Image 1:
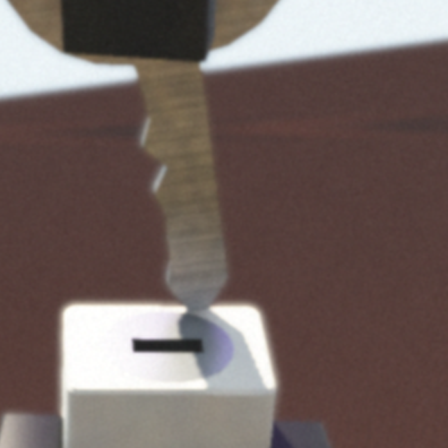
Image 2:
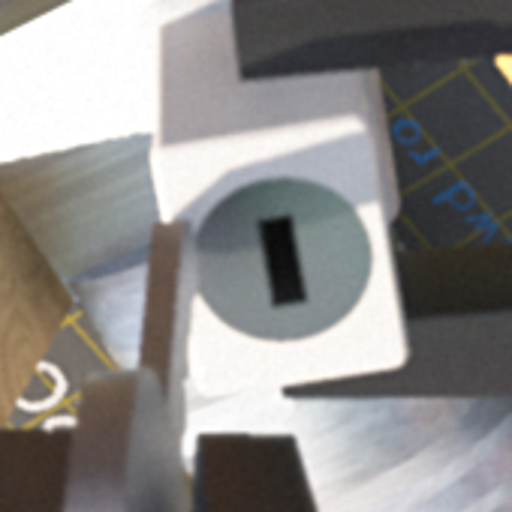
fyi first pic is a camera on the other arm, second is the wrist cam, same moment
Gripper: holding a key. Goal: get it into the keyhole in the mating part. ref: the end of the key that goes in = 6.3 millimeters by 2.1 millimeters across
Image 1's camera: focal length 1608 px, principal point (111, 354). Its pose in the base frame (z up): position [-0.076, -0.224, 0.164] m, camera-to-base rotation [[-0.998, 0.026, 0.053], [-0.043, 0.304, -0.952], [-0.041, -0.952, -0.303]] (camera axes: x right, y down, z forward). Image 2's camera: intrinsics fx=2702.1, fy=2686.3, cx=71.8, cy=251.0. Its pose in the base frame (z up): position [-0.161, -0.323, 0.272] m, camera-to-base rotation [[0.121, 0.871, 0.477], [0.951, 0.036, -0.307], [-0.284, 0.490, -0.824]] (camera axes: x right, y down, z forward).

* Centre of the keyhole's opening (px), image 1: (167, 346)
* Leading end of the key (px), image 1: (198, 305)
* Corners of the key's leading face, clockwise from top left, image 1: (187, 302), (207, 299), (208, 309), (189, 311)
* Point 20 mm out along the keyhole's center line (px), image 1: (180, 149)
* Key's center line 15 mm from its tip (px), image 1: (177, 159)
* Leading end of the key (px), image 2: (178, 233)
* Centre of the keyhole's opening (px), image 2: (282, 261)
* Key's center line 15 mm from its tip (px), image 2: (165, 370)
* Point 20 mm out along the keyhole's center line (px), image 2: (296, 396)
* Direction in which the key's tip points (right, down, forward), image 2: [0.08, -0.57, 0.82]
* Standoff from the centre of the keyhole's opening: 0.4 mm
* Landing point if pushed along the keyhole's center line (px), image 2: (178, 231)
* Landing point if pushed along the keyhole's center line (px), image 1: (197, 309)
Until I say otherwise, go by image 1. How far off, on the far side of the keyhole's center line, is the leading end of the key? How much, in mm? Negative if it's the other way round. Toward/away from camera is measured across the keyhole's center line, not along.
6.8
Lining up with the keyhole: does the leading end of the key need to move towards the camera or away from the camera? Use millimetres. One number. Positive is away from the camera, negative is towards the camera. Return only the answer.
-6.8
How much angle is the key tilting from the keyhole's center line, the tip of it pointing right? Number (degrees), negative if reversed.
10.9
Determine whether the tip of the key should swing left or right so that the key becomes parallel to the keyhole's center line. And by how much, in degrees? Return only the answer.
10.9 degrees left
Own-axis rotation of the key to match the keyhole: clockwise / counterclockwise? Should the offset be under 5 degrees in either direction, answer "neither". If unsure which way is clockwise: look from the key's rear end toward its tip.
neither
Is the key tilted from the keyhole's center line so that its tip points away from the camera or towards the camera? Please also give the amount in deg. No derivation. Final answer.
4.0 degrees towards
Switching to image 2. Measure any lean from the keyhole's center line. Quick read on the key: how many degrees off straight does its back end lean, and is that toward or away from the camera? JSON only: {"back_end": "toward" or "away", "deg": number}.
{"back_end": "away", "deg": 10.9}
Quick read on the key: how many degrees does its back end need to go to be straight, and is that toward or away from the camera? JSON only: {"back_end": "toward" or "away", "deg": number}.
{"back_end": "toward", "deg": 10.9}
